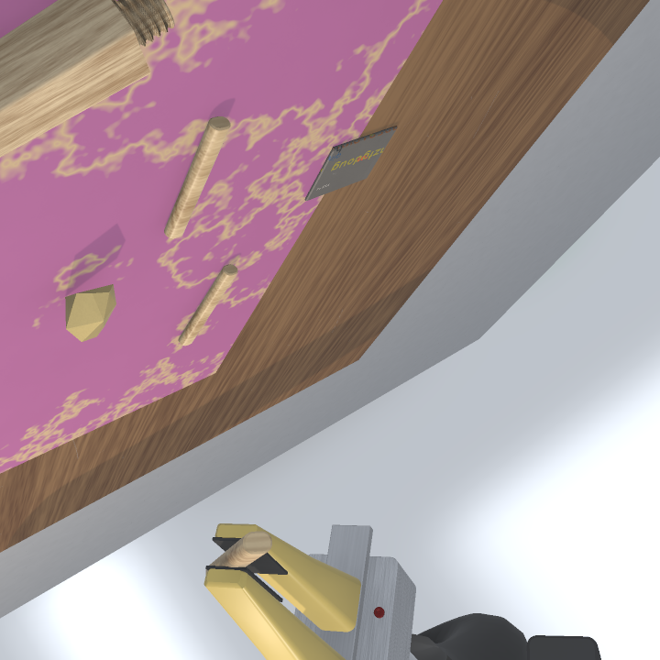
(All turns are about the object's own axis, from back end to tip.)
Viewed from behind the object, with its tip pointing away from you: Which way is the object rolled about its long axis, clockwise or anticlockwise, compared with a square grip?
clockwise
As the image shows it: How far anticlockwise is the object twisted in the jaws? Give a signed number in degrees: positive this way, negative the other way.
17
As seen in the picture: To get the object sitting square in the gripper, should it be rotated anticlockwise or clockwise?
clockwise
